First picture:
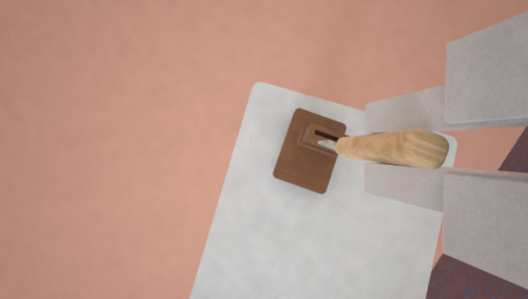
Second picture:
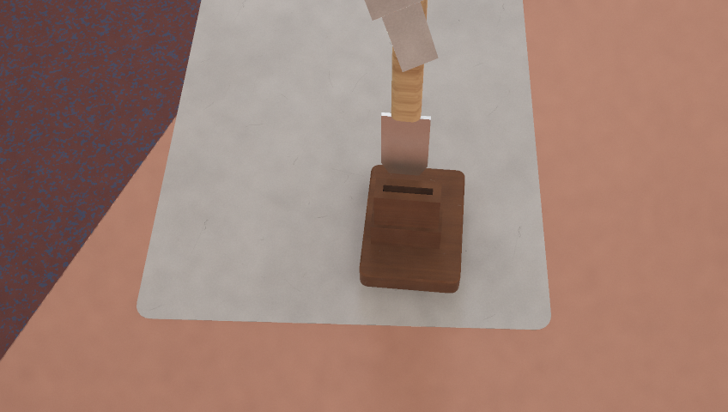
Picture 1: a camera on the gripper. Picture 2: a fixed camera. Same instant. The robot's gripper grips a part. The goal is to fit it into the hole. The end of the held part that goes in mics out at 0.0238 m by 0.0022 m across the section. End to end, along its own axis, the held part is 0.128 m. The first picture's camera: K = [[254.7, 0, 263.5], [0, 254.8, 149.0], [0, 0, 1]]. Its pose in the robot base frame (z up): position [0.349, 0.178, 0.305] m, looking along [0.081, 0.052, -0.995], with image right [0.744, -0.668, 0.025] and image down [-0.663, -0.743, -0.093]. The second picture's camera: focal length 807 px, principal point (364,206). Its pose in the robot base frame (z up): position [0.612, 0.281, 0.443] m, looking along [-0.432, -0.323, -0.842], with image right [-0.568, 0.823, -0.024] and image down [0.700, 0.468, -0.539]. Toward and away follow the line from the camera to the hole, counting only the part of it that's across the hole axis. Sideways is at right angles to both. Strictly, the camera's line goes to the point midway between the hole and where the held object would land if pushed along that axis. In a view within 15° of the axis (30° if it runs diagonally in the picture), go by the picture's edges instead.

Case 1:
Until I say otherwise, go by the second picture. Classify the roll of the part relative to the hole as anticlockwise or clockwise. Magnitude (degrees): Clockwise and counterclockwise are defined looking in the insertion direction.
Clockwise, 1°

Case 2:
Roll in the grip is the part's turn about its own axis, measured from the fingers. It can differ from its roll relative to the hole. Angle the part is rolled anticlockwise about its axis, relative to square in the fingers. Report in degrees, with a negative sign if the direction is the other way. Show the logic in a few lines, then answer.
Across its leading end, its midline runs from (388,172) to (419,174)
Square in the fingers, that would run from (389,176) to (418,170)
So it's rolled about 20° clockwise
Answer: -20

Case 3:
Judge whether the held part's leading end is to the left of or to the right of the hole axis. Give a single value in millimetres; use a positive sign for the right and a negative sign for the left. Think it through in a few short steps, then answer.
Leading end at (404,173), hole at (408,190)
Gap along the axis ≈ 1.8 mm
Pushed straight in, it lands at (404,175)
Its miss has a component of 4.5 px to the left
Scale that way ≈ 1.93 px/mm
Offset = 4.5 / 1.93 = 2.3 mm
Answer: -2.3

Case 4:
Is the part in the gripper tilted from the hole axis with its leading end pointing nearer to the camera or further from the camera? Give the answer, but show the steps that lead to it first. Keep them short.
If it were straight, the part would be seen about 35° from end-on
It's seen about 41° from end-on
Its back end leans 41 - 35 = 6° further from the camera, so its leading end points nearer to the camera
Answer: Nearer

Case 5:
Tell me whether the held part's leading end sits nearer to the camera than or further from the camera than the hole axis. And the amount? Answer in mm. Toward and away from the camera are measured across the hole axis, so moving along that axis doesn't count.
Further, 8.9 mm

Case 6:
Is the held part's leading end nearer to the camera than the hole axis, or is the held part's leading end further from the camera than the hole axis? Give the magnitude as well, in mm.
Further, 8.9 mm

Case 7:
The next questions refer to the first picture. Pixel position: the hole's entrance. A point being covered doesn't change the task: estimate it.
(329,136)

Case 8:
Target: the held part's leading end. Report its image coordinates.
(329,147)

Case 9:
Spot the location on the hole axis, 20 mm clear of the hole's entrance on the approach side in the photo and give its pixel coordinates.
(336,133)

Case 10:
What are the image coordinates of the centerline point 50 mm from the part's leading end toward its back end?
(349,147)

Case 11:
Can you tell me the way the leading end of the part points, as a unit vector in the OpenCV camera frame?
[0.01, -0.01, 1.00]

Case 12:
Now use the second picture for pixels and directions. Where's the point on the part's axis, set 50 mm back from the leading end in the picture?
(406,103)

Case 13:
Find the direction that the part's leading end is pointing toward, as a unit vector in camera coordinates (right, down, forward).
[0.01, 0.63, 0.78]

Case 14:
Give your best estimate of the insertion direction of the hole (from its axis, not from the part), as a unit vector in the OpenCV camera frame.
[0.02, 0.54, 0.84]

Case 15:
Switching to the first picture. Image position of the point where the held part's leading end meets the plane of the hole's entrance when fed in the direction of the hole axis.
(329,147)

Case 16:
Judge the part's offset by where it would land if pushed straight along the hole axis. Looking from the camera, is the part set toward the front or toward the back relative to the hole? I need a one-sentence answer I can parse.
It is set toward the front.

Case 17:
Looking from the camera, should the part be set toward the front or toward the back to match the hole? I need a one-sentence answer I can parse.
It should be set toward the back.
